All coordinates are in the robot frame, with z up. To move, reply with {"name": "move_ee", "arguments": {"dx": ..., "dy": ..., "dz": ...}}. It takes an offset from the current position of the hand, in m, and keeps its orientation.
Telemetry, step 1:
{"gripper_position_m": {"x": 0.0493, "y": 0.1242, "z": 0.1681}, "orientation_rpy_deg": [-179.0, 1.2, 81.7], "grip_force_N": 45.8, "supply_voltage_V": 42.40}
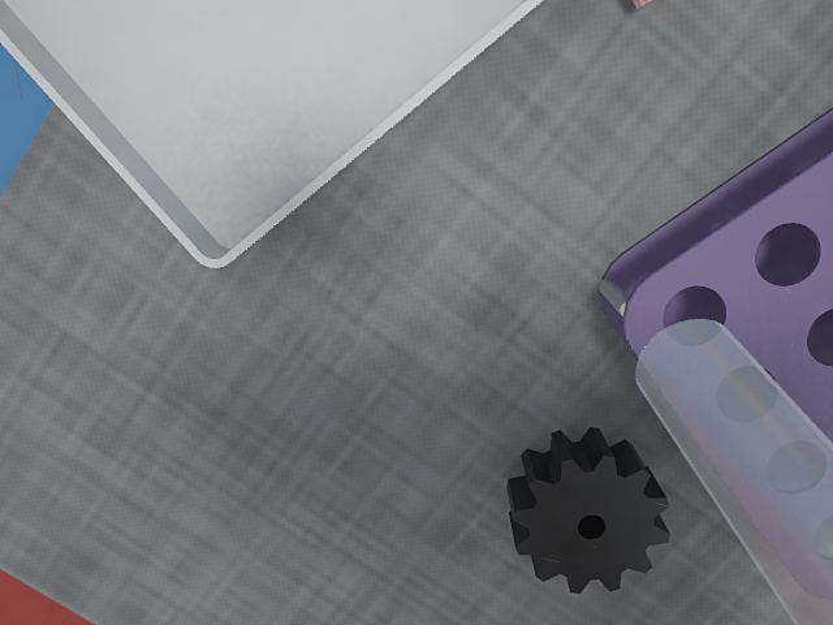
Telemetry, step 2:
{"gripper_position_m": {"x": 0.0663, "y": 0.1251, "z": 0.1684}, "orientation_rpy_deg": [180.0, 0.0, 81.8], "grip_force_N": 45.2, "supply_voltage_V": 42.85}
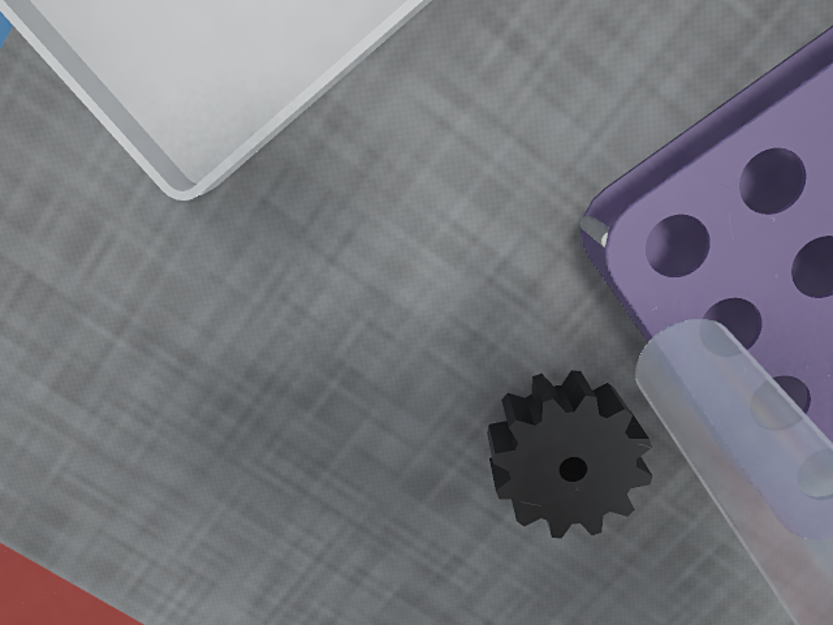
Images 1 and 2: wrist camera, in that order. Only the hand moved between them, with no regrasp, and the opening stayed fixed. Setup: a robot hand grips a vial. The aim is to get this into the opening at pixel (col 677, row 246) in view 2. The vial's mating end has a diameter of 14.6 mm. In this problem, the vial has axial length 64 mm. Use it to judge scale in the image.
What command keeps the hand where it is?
{"name": "move_ee", "arguments": {"dx": 0.0000, "dy": 0.0000, "dz": 0.0000}}
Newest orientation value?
[180.0, 0.0, 81.8]
